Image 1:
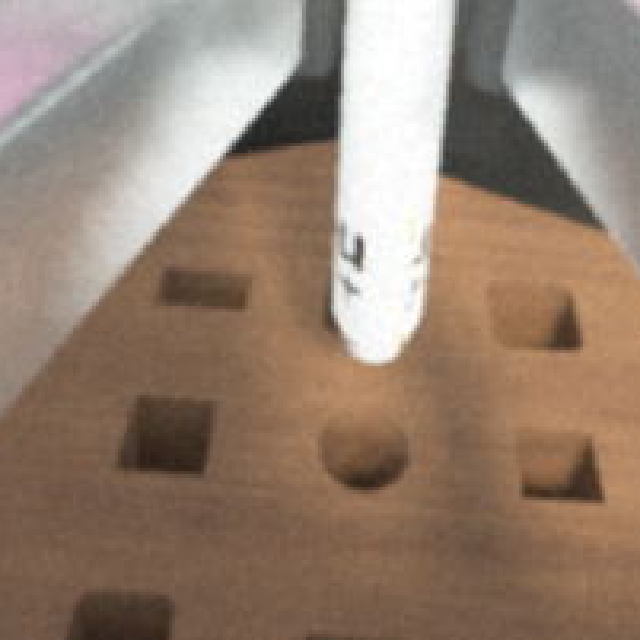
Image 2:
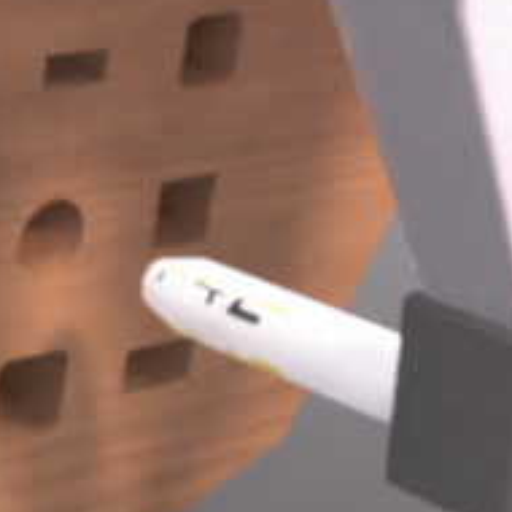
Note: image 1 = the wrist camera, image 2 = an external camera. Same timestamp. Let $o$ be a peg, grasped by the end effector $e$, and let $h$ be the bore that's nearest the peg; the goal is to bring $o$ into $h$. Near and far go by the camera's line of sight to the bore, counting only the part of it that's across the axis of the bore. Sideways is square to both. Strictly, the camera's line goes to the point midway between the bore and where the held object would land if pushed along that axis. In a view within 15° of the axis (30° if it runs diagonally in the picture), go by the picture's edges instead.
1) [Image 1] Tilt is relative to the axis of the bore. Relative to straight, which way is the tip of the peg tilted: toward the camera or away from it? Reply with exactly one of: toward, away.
away
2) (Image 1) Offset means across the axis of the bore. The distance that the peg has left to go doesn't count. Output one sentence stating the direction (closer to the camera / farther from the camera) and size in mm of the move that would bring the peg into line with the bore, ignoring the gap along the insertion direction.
Move it 2.4 mm farther from the camera.
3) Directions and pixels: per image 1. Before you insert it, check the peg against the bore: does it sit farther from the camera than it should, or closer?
Closer
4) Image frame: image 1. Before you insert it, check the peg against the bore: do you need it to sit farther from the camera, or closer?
Farther
